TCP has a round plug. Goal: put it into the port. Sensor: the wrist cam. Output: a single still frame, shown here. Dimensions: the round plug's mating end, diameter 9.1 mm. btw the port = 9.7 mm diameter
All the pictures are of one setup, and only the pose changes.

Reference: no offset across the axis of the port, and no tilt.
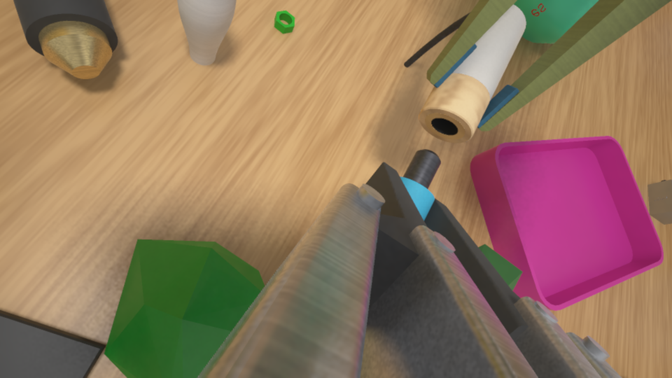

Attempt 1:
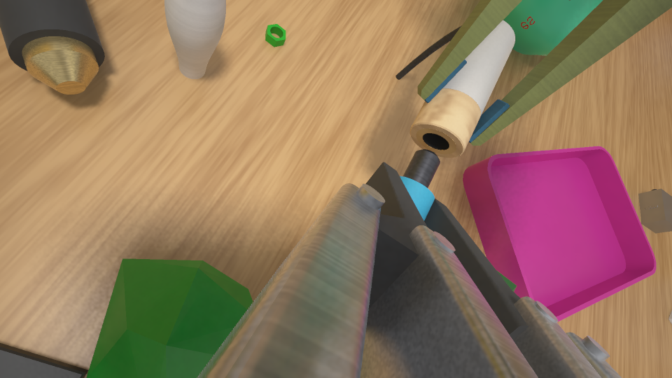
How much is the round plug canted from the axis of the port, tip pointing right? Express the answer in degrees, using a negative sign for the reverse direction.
0
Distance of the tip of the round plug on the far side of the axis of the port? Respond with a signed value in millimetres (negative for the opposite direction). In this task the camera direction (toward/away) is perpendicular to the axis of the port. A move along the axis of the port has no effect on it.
0.0
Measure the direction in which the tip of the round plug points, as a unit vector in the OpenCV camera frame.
[0.48, -0.84, 0.27]

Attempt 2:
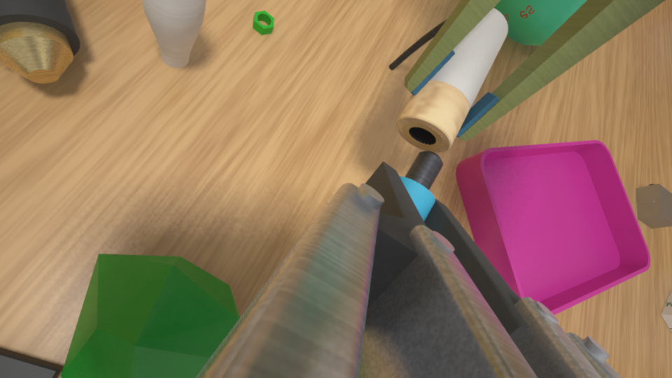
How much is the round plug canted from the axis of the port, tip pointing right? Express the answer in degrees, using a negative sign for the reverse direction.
3
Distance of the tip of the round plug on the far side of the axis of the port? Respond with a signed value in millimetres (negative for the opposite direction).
4.2
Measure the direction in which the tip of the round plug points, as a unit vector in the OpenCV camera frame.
[0.53, -0.81, 0.25]

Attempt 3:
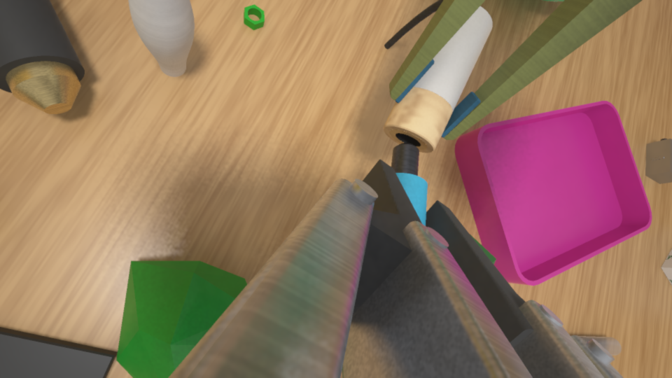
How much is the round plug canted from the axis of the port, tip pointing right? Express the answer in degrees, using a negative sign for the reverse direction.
-17
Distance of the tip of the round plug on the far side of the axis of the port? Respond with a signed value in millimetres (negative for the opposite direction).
-1.2
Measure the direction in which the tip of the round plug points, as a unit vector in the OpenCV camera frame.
[0.16, -0.90, 0.40]

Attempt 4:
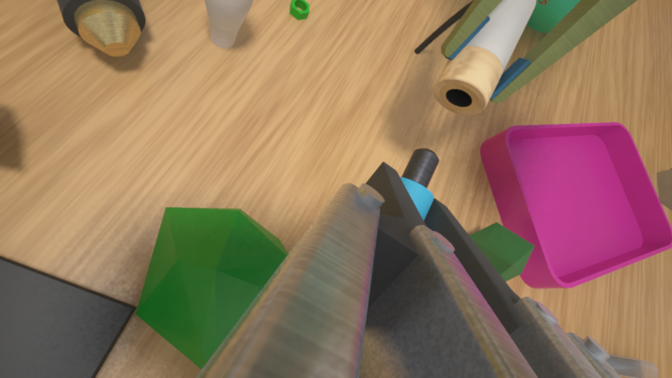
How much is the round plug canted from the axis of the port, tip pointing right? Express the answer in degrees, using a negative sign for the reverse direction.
-2
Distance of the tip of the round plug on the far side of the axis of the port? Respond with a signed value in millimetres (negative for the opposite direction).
-1.7
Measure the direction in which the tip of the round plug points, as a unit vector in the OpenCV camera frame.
[0.46, -0.86, 0.23]

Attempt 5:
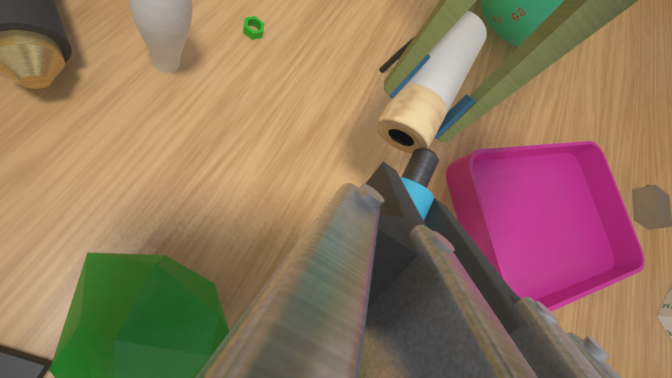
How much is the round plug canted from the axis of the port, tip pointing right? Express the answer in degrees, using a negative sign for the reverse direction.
-2
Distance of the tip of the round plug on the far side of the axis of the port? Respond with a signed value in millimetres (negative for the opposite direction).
0.7
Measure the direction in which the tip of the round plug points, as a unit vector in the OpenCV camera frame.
[0.46, -0.86, 0.23]

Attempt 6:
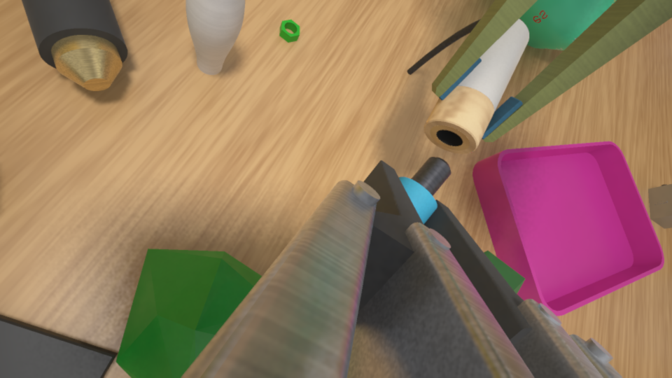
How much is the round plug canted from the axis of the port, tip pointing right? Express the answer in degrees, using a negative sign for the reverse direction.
12
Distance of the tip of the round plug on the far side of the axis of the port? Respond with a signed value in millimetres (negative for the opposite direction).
-1.9
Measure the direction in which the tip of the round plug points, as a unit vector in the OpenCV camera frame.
[0.66, -0.71, 0.23]

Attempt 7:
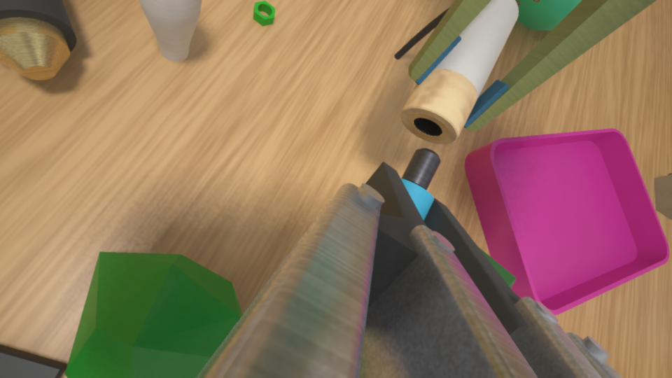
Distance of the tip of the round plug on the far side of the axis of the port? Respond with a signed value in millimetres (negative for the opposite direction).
7.1
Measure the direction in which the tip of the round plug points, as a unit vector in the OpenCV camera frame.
[0.48, -0.86, 0.17]
